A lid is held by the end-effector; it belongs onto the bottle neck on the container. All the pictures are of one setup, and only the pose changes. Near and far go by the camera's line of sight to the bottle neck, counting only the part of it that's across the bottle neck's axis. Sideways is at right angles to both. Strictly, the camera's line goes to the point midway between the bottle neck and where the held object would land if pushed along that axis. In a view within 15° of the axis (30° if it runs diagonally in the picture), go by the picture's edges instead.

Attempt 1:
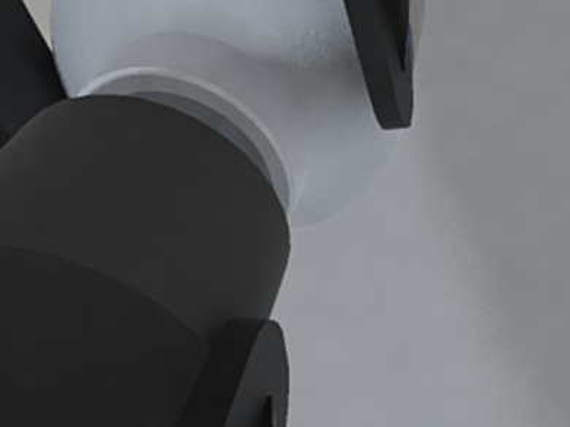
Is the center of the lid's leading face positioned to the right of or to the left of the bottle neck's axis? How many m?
0.0000 m
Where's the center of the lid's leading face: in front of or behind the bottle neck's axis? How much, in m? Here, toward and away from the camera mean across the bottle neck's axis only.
0.0000 m
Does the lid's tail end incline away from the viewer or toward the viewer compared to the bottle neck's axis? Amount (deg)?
0°
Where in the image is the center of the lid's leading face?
(157, 220)
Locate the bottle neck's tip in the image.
(181, 179)
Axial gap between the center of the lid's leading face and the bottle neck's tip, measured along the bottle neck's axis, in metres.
0.0098 m

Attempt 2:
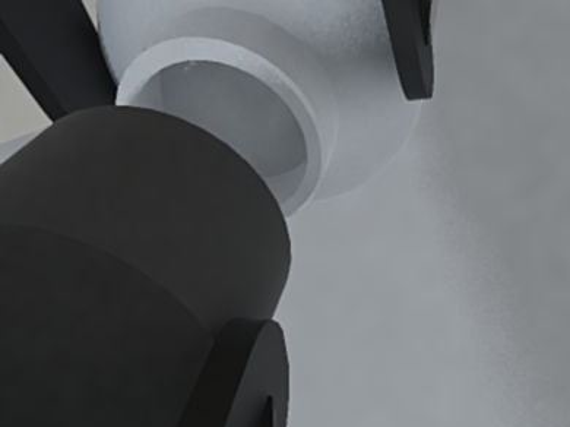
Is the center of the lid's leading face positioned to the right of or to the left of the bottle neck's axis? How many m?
left, 0.0013 m
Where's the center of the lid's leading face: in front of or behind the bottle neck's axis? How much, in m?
behind, 0.0030 m
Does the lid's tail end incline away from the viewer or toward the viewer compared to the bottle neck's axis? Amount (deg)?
toward, 5°
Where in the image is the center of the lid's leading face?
(160, 234)
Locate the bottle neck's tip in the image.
(222, 143)
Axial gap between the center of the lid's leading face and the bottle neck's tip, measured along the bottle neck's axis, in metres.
0.0205 m

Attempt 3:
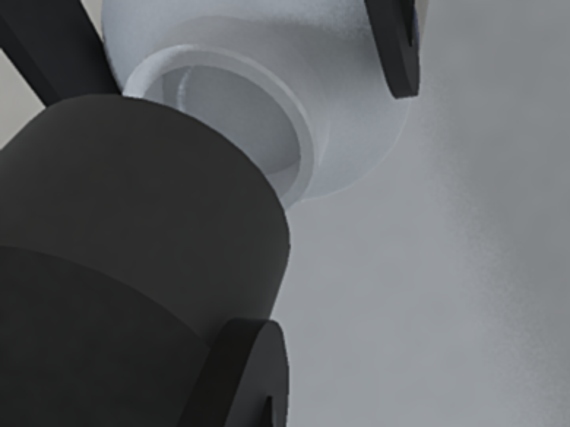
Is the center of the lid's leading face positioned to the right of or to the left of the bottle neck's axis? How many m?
left, 0.0023 m
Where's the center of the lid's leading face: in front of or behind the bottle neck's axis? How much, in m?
in front, 0.0031 m
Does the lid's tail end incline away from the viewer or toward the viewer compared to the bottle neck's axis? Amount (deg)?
0°
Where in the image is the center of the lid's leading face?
(157, 220)
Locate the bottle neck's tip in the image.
(221, 143)
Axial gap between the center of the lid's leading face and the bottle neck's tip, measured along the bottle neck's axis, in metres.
0.0264 m

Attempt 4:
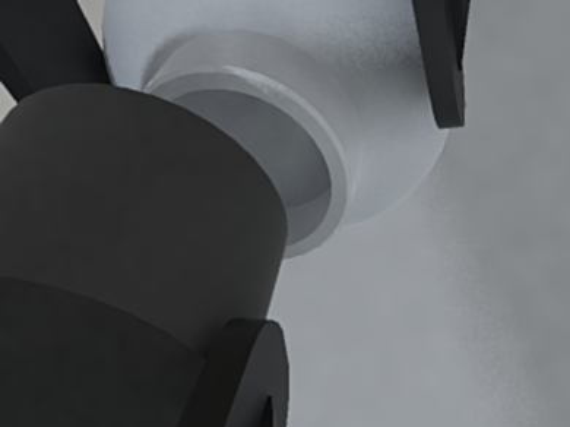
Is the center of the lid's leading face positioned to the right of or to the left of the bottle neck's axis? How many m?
left, 0.0079 m
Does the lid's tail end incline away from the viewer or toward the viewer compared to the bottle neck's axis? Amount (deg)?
away, 7°
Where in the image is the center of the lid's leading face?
(150, 204)
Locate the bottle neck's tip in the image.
(239, 177)
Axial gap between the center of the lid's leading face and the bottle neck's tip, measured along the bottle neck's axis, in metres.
0.0105 m

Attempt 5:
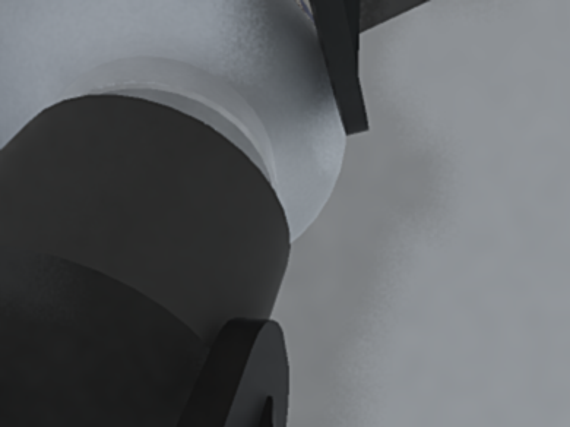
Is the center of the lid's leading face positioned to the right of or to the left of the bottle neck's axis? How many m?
0.0000 m
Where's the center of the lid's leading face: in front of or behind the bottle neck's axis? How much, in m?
in front, 0.0001 m
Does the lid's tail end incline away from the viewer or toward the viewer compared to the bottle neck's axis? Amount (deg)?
away, 14°
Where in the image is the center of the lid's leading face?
(157, 220)
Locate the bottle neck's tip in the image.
(160, 199)
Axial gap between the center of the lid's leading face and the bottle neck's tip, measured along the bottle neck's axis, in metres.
0.0062 m

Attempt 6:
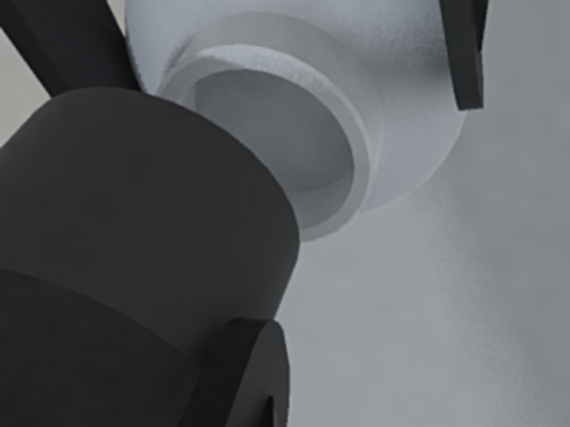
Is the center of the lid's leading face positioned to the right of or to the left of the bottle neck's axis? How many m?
left, 0.0076 m
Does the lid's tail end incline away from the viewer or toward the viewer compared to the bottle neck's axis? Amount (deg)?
away, 7°
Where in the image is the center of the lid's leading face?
(166, 210)
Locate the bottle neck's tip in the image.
(263, 158)
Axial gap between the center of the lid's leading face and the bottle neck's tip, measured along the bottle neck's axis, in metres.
0.0132 m

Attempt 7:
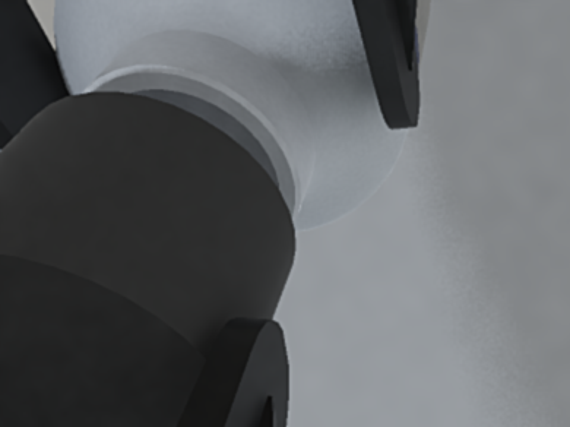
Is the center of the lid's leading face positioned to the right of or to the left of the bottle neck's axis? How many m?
left, 0.0001 m
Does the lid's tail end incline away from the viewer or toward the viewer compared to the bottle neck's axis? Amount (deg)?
away, 3°
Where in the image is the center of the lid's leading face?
(163, 216)
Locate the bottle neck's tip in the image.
(186, 178)
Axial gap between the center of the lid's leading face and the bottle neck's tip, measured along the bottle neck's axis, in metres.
0.0091 m

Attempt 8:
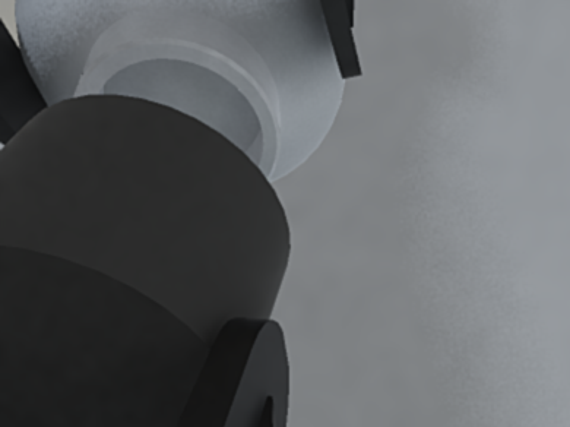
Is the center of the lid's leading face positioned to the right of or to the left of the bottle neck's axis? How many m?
left, 0.0014 m
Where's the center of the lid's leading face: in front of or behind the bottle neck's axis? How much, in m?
in front, 0.0037 m
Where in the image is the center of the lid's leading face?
(157, 220)
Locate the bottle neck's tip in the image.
(181, 137)
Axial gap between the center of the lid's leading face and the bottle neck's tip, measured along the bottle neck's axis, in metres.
0.0280 m
